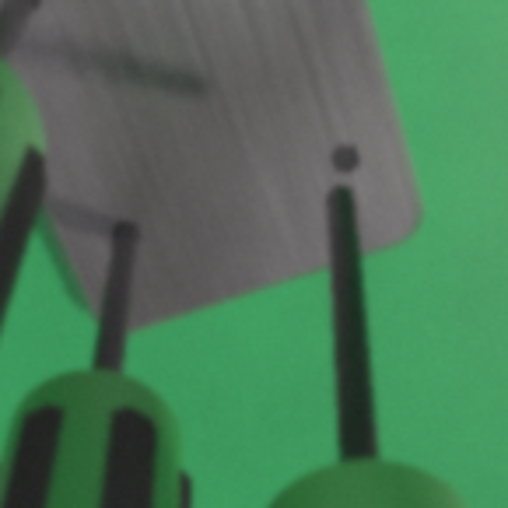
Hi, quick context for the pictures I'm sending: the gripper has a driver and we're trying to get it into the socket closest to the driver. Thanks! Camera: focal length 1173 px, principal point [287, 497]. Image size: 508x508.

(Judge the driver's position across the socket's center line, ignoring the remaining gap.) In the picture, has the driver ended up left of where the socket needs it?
Yes
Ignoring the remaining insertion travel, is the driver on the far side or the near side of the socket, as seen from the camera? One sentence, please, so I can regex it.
It is on the near side.
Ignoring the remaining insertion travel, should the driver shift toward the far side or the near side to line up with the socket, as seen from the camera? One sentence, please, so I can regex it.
It should shift toward the far side.
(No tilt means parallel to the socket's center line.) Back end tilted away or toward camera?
away
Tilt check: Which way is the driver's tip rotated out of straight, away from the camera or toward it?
The tip is rotated 5° toward the camera.
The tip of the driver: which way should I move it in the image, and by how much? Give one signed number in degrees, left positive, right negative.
5°
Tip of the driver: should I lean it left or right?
Left.
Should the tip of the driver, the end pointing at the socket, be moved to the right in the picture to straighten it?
No
